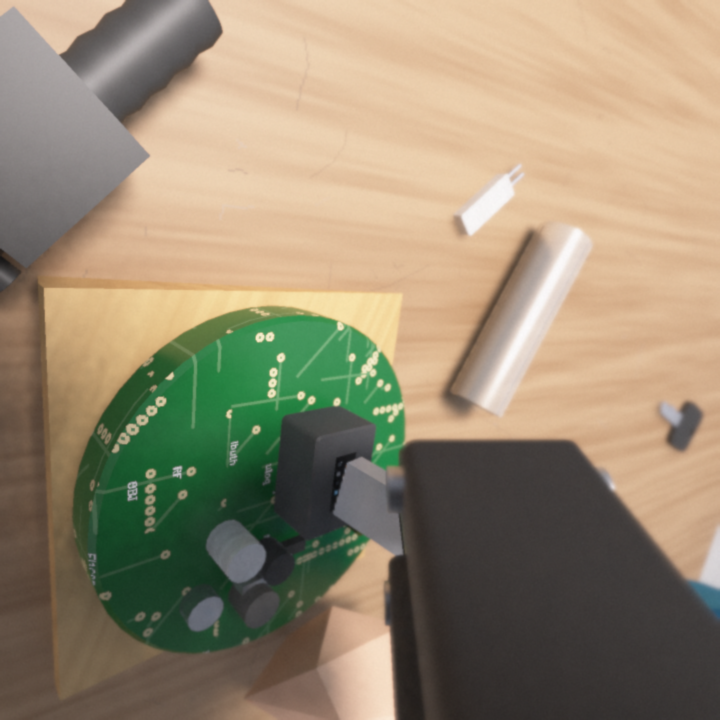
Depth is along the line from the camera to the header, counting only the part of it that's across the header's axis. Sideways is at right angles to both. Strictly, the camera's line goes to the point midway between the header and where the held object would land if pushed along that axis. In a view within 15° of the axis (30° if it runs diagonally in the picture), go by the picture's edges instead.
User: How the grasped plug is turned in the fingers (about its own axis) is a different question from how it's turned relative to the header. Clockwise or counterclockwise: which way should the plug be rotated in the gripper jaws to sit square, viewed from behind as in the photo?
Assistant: Counterclockwise
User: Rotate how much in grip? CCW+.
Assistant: +13°
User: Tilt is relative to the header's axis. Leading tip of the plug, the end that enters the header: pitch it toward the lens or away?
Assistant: Away
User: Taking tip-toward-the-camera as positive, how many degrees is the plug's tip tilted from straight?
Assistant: 14 degrees
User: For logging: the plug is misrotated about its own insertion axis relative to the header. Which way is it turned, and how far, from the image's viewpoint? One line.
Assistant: clockwise 5 degrees
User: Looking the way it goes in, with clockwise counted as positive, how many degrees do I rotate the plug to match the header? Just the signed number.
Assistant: -5
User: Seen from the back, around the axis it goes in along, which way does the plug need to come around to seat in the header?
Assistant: Counterclockwise
